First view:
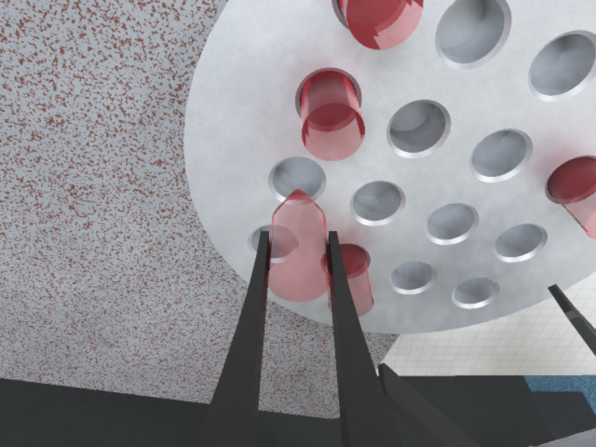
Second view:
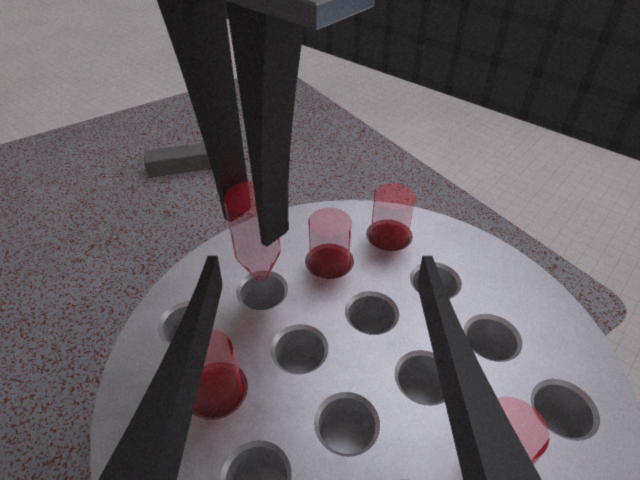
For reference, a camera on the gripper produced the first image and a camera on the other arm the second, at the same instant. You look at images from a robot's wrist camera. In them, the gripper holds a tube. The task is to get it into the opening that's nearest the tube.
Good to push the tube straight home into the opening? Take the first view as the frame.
No. Shift the tube 0.6 mm left. Then guide it straight in.
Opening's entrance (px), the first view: [297, 182]
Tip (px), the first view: [298, 193]
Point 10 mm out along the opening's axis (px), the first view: [297, 194]
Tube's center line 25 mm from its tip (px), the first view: [298, 230]
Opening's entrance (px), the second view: [262, 289]
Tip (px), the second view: [261, 278]
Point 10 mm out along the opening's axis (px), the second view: [260, 276]
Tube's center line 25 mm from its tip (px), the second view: [256, 242]
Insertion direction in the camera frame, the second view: [0.01, 0.72, 0.70]
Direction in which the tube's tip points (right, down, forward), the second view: [0.00, 0.72, 0.70]
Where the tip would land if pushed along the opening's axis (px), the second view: [263, 290]
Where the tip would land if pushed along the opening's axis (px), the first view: [298, 182]
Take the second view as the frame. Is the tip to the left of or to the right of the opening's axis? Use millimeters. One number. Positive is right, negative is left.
0.4
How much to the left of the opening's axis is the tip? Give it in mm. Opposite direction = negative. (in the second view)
-0.4
